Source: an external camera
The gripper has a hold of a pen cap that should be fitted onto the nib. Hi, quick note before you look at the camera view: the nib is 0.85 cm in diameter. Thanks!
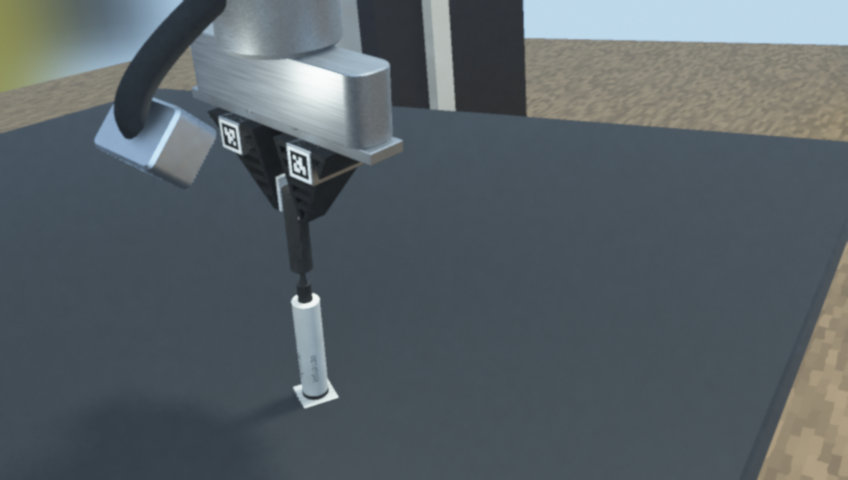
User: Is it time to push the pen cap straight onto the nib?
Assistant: Yes. It's lined up and straight, so guide it straight on.
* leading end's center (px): (301, 268)
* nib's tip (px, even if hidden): (302, 272)
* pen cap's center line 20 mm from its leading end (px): (298, 235)
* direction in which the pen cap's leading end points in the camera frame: [0.02, 0.87, 0.50]
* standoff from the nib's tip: 3 mm
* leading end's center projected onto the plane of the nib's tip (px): (302, 272)
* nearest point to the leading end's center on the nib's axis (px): (301, 268)
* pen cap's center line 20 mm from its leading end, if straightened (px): (298, 235)
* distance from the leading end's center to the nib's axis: 0 mm
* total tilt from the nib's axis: 0°
